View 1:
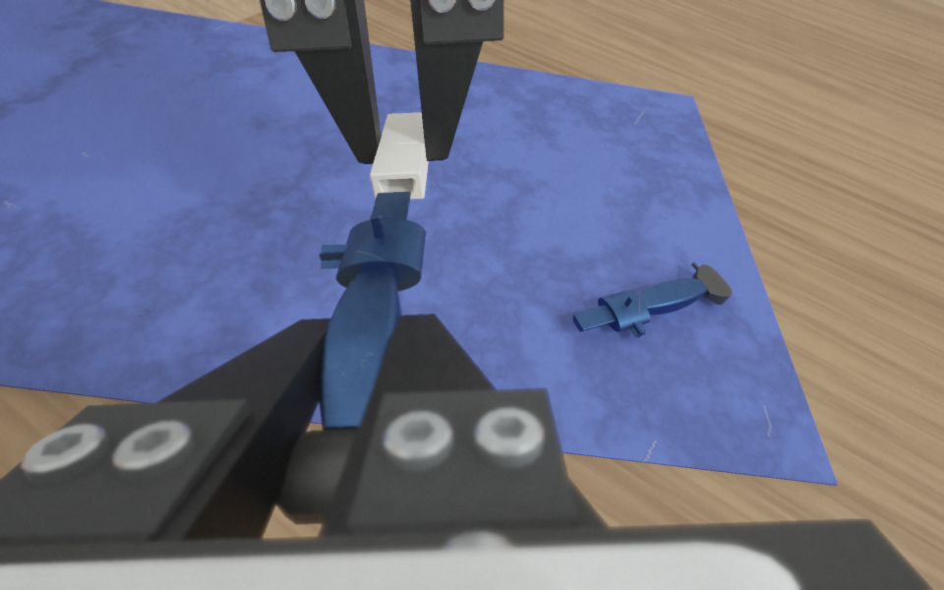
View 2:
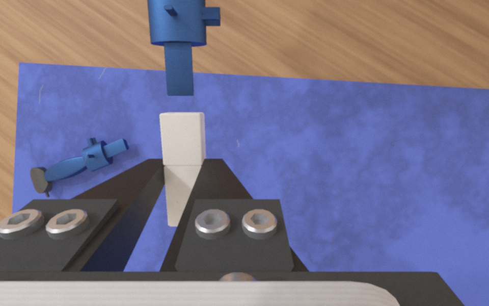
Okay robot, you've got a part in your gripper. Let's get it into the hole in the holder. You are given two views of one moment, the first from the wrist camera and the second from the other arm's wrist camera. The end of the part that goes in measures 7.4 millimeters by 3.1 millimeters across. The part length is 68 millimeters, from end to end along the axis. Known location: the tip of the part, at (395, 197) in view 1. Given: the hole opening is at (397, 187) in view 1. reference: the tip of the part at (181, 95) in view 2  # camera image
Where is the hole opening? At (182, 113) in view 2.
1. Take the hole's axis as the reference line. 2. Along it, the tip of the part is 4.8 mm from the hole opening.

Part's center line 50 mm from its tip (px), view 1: (356, 386)
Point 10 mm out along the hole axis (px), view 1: (392, 211)
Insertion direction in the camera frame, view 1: [-0.02, -0.69, 0.73]
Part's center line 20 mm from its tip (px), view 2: (177, 17)
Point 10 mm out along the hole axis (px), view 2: (180, 76)
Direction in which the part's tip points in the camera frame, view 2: [0.00, 0.97, 0.23]
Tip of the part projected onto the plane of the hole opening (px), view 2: (182, 113)
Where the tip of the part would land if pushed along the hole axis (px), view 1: (397, 186)

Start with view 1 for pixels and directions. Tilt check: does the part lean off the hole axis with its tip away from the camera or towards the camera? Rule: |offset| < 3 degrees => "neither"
neither
